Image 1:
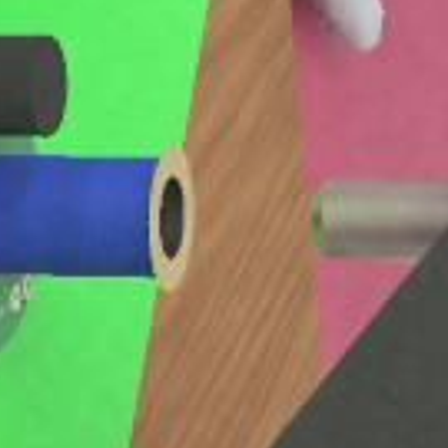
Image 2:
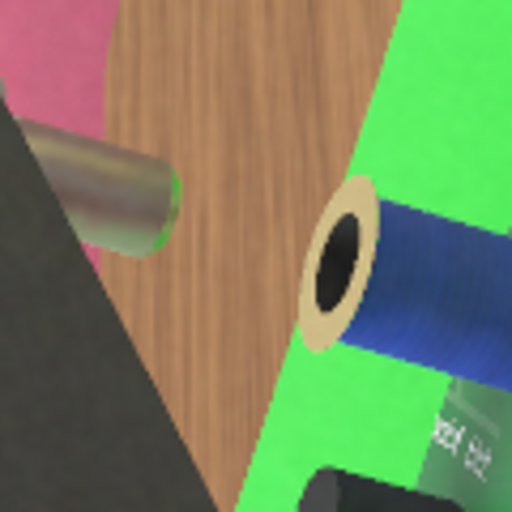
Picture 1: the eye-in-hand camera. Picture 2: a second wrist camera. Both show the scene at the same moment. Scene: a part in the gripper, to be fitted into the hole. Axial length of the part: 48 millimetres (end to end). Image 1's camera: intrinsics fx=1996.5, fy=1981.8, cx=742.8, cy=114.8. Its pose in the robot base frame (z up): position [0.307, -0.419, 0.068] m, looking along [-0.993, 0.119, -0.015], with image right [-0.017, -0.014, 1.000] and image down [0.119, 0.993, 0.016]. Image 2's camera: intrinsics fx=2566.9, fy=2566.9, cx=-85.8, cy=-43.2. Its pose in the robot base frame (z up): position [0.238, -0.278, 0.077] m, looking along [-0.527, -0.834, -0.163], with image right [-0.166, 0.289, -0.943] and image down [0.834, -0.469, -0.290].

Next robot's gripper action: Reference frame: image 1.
It's lined up and straight, so slide it straight in.
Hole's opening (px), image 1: (171, 217)
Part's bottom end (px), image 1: (318, 219)
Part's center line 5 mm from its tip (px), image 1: (392, 220)
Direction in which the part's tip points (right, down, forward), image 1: [-1.00, -0.02, 0.02]
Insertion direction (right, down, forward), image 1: [-1.00, -0.02, 0.02]
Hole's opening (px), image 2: (338, 263)
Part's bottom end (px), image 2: (167, 213)
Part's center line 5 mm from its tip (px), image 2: (81, 188)
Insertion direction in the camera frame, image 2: [0.94, 0.29, 0.16]
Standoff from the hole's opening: 10 mm
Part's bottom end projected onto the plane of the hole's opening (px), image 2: (337, 263)
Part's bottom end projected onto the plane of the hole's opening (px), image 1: (171, 217)

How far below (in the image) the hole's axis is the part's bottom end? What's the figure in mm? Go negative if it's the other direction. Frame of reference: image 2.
0

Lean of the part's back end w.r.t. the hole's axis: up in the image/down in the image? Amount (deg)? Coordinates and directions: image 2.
0 degrees
